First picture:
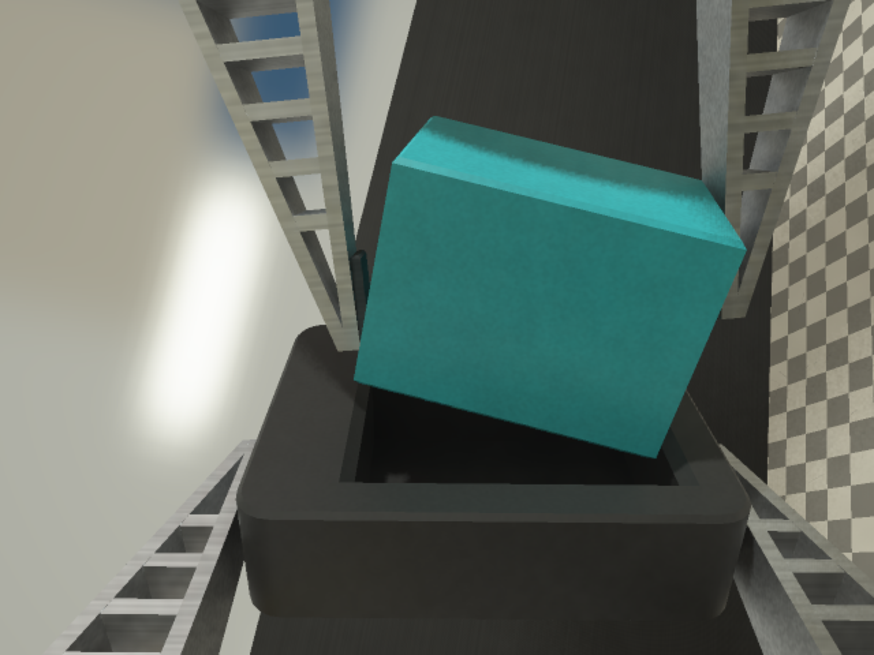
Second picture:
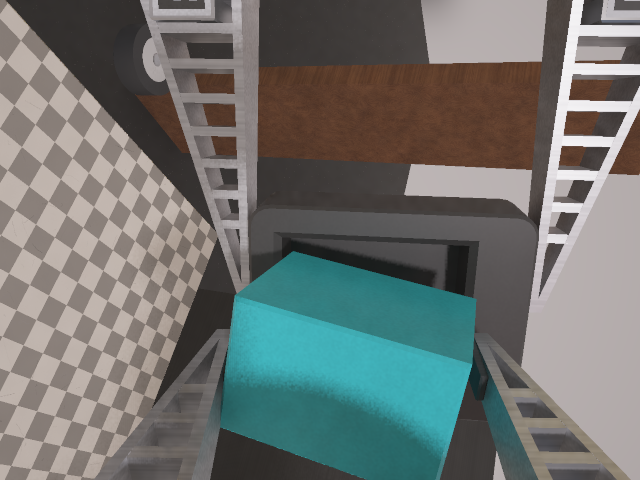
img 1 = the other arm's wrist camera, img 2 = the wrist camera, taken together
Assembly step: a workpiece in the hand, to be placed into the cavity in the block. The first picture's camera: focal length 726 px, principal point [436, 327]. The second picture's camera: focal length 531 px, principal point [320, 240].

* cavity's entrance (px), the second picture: [371, 302]
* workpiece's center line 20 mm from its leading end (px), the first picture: [538, 269]
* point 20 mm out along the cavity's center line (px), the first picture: [515, 309]
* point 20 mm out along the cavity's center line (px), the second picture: [370, 336]
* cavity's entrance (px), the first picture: [508, 414]
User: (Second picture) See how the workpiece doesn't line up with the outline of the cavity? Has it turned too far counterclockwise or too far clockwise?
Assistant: clockwise
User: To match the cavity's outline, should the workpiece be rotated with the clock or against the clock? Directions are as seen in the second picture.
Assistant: against
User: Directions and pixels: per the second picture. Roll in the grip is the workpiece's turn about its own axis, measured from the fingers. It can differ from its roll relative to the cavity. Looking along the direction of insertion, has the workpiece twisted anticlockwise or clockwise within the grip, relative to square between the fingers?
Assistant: clockwise
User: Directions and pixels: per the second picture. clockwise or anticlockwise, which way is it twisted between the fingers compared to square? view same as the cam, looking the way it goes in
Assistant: clockwise
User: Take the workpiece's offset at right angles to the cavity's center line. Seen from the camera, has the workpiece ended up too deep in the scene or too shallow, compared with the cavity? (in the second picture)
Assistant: Too deep
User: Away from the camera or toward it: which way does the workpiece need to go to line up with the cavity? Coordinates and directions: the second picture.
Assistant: toward
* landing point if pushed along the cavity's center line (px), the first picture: [506, 398]
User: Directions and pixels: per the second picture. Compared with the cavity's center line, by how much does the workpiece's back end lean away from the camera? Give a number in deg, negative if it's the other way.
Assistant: -1.8
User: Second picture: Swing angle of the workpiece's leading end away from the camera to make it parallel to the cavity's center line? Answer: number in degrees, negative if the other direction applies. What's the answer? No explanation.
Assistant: -1.8
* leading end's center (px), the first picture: [508, 372]
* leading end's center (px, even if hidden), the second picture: [369, 328]
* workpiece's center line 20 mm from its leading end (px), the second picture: [351, 362]
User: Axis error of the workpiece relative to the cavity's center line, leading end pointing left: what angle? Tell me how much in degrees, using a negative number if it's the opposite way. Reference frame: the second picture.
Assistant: -11.0
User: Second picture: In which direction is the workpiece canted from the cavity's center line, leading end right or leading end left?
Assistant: right
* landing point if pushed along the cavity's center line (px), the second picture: [369, 320]
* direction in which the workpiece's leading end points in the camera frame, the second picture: [0.29, -0.24, 0.93]
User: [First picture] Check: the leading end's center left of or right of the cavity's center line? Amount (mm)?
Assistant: 0 mm
